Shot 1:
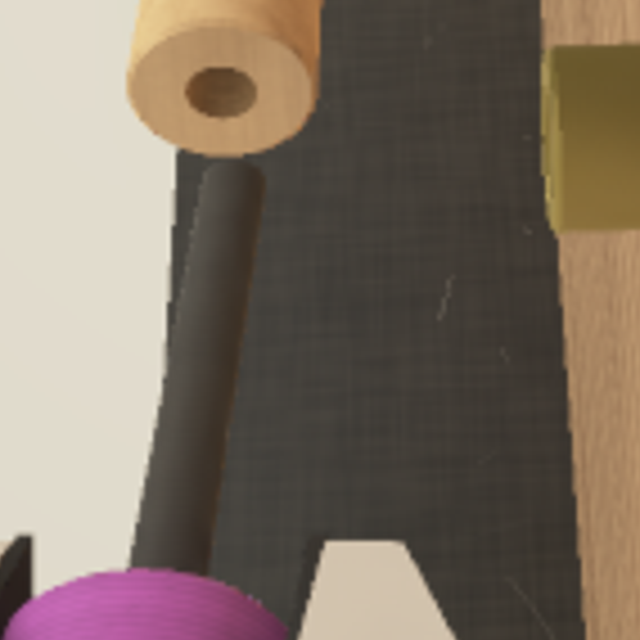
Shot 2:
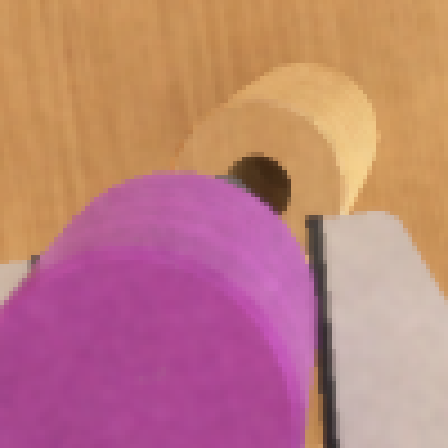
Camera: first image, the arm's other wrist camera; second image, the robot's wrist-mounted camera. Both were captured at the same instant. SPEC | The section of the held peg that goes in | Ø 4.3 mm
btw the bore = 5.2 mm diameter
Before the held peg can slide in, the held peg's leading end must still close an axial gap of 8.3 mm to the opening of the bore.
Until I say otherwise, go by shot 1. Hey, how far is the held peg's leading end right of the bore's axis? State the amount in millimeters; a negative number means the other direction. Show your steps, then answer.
Leading end at [234, 182], bore at [221, 92]
Gap along the axis ≈ 8.3 mm
Pushed straight in, it lands at [243, 93]
Its miss has a component of 21.4 px right
Scale that way ≈ 14.04 px/mm
Offset = 21.4 / 14.04 = 1.5 mm
Final answer: 1.5
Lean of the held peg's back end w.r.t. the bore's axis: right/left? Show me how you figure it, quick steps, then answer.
Leading end at [234, 182]
30 mm back along its center line: [163, 599]
If it were straight, that would be at [194, 613]
The difference has a component of 32.3 px left
At about 19.04 px/mm, that's 32.3 / 19.04 = 1.7 mm
Its back end leans asin(1.7 / 30) = 3° that way, so its leading end points right
Final answer: Left
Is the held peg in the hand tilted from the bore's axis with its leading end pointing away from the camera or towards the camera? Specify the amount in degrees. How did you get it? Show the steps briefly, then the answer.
Leading end at [234, 182]
30 mm back along its center line: [163, 599]
If it were straight, that would be at [194, 613]
The difference has a component of 11.5 px towards the camera
At about 10.53 px/mm, that's 11.5 / 10.53 = 1.1 mm
Its back end leans asin(1.1 / 30) = 2° that way, so its leading end points away from the camera
Final answer: 2° away
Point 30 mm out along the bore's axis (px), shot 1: [180, 471]
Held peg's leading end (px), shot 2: [222, 205]
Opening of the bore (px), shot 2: [257, 189]
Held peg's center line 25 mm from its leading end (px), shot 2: [191, 280]
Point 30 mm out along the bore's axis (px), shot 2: [201, 253]
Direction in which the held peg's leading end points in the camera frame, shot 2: [0.09, 0.04, 0.99]
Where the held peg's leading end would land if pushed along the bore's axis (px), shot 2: [237, 190]
